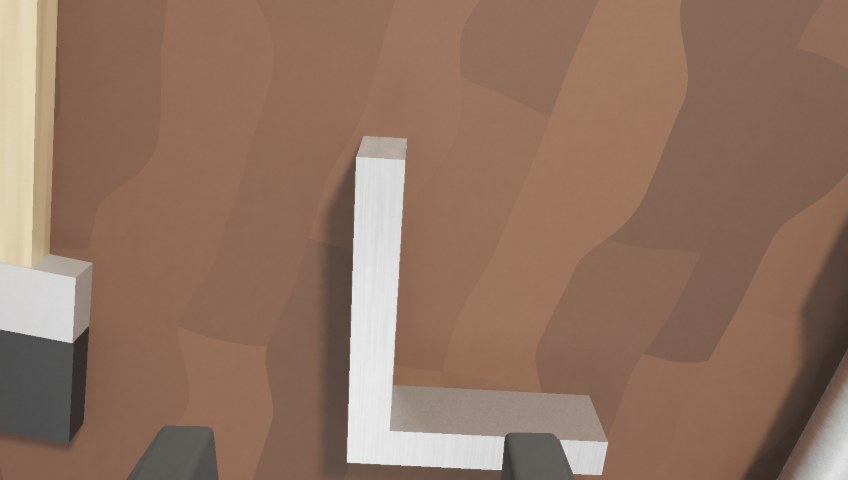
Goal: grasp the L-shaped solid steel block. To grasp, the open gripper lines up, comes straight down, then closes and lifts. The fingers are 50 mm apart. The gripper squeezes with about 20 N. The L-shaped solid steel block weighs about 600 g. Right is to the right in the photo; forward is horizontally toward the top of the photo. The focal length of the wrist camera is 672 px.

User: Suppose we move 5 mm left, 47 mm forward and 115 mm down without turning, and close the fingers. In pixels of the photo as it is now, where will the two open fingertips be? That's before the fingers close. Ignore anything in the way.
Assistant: (287, 93) and (448, 98)

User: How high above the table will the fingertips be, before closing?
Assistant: 11 mm

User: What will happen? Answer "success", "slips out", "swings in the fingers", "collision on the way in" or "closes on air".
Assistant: closes on air

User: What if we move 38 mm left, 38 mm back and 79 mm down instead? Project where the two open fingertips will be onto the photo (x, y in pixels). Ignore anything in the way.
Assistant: (178, 392) and (341, 396)

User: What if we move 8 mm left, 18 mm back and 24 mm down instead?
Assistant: (223, 458) and (451, 462)
